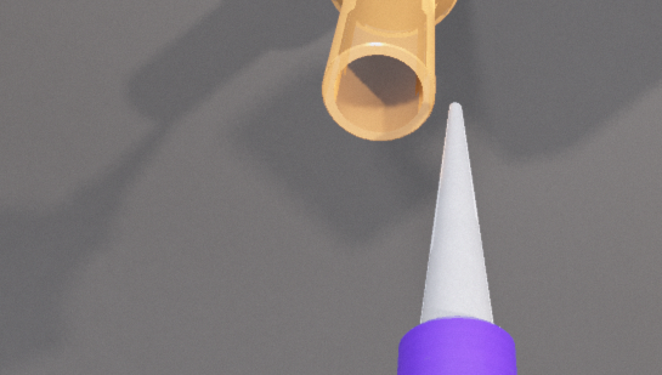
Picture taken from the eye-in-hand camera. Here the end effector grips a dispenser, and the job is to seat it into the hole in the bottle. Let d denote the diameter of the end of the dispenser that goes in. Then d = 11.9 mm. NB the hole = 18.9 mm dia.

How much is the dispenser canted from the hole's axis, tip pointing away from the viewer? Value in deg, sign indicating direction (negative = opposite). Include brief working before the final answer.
Tip at [455, 106]
50 mm back along its center line: [456, 325]
If it were straight, that would be at [464, 282]
The difference has a component of 48.9 px away from the viewer
At about 4.81 px/mm, that's 48.9 / 4.81 = 10.2 mm
Its rear end leans asin(10.2 / 50) = 12° that way, so its tip points toward the viewer
=> -12
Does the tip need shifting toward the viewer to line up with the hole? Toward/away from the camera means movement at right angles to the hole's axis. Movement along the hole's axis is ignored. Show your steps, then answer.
Tip at [455, 106], hole at [378, 94]
Gap along the axis ≈ 8.4 mm
Pushed straight in, it lands at [454, 86]
Its miss has a component of 10.9 px toward the viewer
Scale that way ≈ 4.13 px/mm
Offset = 10.9 / 4.13 = 2.6 mm
=> no
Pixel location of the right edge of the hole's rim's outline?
[423, 96]
